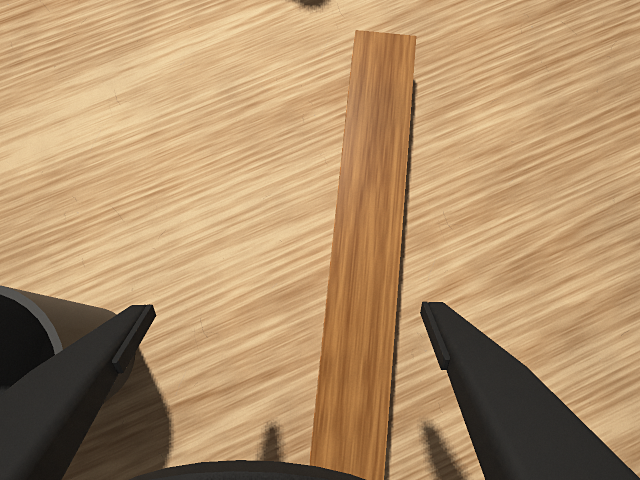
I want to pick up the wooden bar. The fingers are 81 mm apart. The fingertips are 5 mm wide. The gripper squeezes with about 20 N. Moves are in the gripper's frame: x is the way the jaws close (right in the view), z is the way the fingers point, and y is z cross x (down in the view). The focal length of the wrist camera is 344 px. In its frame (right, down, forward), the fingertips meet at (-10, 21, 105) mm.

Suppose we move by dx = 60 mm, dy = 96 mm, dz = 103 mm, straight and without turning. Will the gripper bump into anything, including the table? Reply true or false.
true

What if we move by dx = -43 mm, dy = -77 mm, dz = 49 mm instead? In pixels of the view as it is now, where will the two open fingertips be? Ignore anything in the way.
(18, 15) and (277, 12)

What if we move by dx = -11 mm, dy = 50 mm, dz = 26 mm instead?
(183, 353) and (365, 352)

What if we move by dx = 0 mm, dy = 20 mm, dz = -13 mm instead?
(154, 389) and (422, 387)

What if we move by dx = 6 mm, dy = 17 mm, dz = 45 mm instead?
(218, 267) and (401, 266)

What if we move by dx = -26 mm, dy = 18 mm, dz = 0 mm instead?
(90, 352) and (334, 349)
